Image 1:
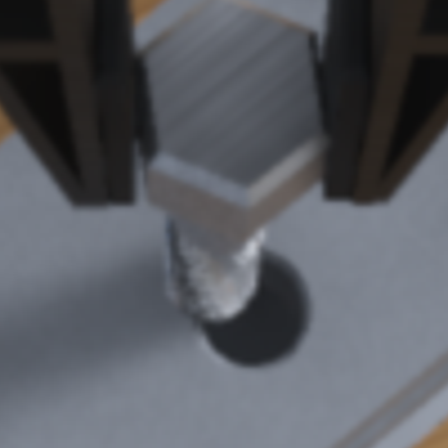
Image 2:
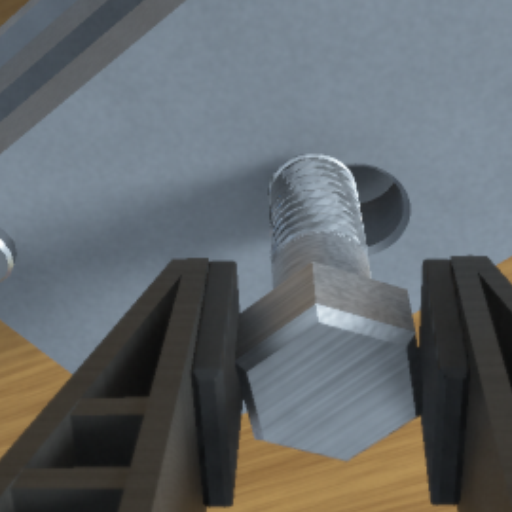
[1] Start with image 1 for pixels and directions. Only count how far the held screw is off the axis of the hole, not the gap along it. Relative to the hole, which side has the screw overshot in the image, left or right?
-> Left
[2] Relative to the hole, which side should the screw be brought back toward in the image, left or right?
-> Right
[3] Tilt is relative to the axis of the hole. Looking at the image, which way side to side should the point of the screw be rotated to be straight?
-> Right
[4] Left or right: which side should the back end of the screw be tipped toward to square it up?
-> Left
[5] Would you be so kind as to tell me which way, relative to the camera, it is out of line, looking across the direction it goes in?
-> Away from the camera
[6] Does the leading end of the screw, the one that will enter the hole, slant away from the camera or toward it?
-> toward
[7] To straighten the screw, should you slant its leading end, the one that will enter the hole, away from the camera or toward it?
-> away
